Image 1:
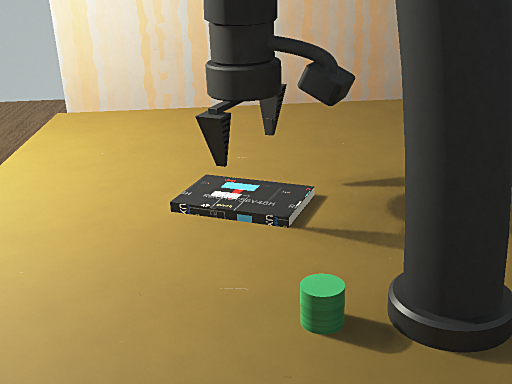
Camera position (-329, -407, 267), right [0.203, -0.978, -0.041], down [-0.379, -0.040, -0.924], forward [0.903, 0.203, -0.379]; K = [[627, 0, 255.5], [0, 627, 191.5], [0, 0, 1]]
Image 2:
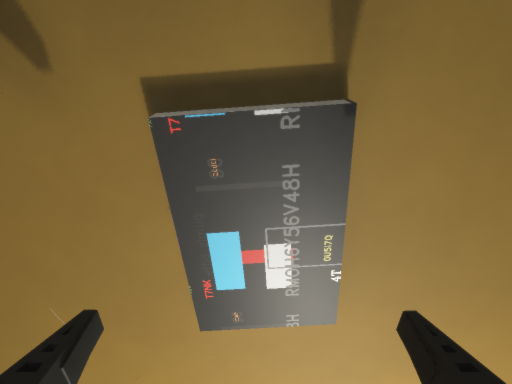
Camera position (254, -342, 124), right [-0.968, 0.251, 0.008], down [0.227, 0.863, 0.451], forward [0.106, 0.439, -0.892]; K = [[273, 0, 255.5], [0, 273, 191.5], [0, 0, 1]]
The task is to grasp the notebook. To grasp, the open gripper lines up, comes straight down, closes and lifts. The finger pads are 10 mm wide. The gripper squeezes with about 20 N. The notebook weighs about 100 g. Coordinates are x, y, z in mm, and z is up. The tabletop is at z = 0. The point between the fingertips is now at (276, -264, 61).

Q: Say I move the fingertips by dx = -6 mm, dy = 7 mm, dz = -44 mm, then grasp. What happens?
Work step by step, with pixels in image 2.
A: Open fingertips: (163, 248) and (369, 249)
Their height above the table: 17 mm
Way in: clear.
Between the pads: nothing. They close 5 mm short of it.
Answer: The fingers miss it, and close on air.
